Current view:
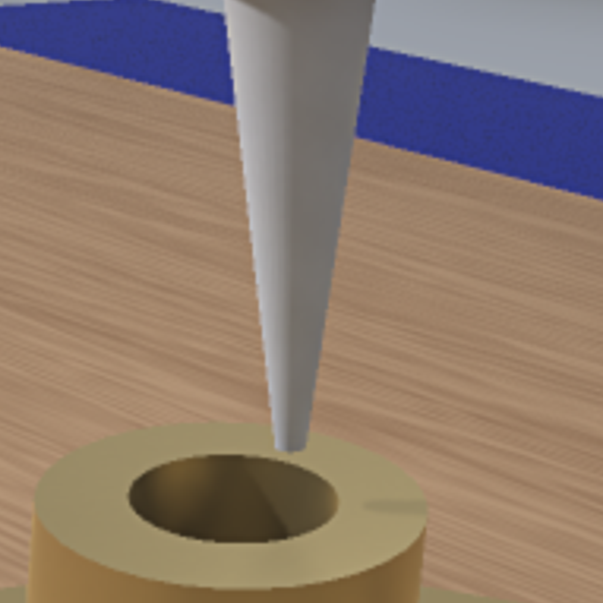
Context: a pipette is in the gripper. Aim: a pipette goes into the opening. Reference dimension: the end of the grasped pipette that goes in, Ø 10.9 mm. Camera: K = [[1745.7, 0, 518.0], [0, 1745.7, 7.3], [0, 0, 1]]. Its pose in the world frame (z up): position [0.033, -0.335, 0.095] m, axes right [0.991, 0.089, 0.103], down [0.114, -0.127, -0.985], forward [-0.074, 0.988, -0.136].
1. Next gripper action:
Tilt the pipette's rear end 4 degrees to the right, pivoting on its bottom. Shift the pipette 3.6 mm to the left. Then push it straight in.
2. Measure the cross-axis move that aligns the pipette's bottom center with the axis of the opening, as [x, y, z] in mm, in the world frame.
[-3.7, -0.3, 0.0]
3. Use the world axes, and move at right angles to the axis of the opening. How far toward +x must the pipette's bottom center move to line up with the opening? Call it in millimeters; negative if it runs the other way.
-3.7
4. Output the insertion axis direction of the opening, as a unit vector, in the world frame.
[0.00, 0.00, -1.00]
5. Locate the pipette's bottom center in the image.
(290, 446)
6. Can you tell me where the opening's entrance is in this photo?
(234, 496)
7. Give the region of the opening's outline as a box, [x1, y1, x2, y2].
[128, 454, 338, 543]
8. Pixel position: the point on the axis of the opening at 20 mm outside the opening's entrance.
(257, 225)
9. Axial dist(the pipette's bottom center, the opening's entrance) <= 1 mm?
no
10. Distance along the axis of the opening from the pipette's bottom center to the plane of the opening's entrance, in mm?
4.2 mm
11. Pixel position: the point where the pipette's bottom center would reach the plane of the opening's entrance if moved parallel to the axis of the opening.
(285, 501)
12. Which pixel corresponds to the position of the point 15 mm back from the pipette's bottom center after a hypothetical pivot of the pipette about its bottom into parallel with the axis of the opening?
(309, 242)
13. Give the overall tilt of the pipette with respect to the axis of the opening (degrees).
4 degrees
